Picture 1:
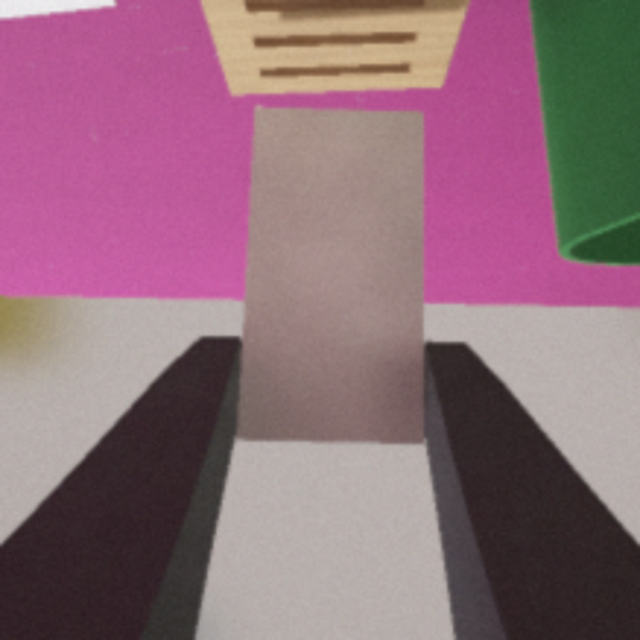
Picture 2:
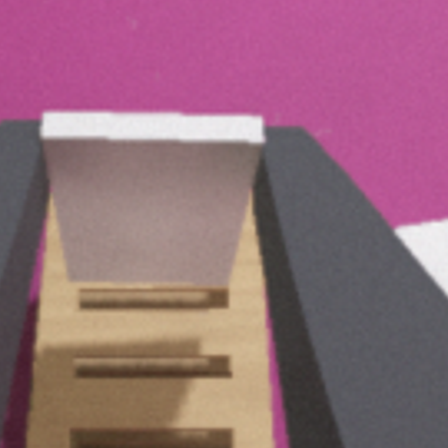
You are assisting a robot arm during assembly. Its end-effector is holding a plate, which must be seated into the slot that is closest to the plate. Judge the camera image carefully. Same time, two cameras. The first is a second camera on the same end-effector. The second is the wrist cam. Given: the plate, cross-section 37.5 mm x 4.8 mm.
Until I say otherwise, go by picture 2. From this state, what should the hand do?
Swing the plate's tail end 4° to the left, pivoting on its tip. Then push it straight in.
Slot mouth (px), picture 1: (335, 39)
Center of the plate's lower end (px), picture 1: (339, 113)
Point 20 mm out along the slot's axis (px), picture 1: (339, 120)
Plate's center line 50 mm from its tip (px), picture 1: (333, 335)
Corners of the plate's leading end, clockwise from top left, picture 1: (255, 106), (423, 111), (420, 119), (257, 115)
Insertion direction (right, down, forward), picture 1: [-0.05, -0.97, 0.25]
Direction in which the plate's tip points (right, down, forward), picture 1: [0.02, -0.97, 0.24]
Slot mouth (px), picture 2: (153, 298)
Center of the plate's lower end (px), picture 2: (148, 273)
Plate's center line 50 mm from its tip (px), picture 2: (151, 181)
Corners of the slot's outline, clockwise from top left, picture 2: (78, 288), (228, 287), (229, 309), (77, 310)
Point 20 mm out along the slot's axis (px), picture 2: (148, 271)
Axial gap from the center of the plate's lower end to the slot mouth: 18.3 mm
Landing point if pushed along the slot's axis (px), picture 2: (153, 298)
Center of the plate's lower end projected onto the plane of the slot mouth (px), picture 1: (335, 39)
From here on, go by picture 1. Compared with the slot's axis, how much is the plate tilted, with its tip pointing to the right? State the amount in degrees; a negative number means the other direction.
4
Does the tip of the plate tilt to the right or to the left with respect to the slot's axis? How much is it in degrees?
Right, 4°
